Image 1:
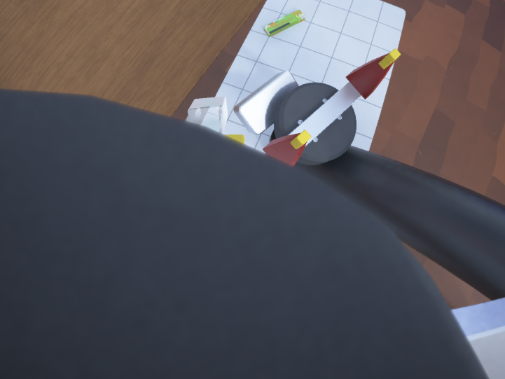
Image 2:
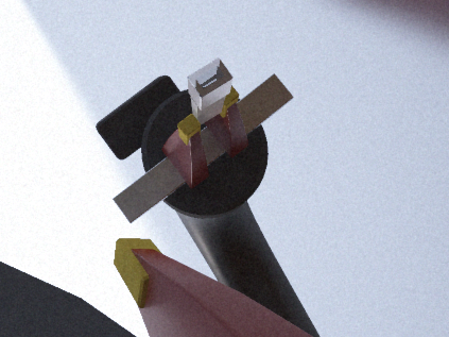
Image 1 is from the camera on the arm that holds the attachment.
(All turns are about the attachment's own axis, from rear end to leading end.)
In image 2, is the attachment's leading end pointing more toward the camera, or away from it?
Toward

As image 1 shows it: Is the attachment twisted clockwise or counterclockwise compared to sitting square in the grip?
Counterclockwise

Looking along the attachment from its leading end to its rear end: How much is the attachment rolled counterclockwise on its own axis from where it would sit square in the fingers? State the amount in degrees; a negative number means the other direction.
-5.9
